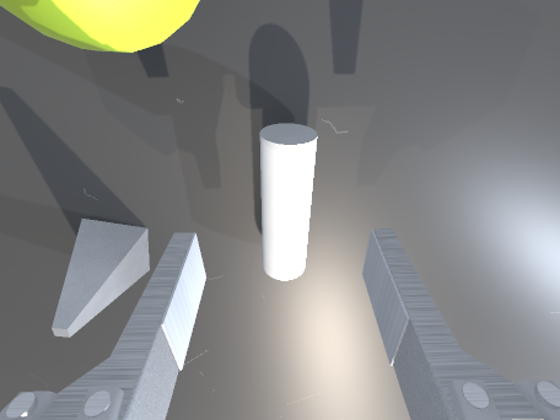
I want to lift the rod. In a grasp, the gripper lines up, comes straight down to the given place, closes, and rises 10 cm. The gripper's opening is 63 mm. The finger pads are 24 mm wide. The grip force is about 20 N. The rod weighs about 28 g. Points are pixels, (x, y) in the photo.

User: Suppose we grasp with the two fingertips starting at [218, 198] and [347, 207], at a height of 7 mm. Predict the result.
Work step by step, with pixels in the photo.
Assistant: Way in: clear.
The fingers overlap it by 16 mm from their tips.
Width at the pads: 23 mm
Once gripped, the pads press on it head-on.
Weight: about 28 g
Center of mass: [286, 208], 0 mm horizontally from the middle of where it's gripped
The pads can hold that.
Answer: It's held firmly, and lifts cleanly.
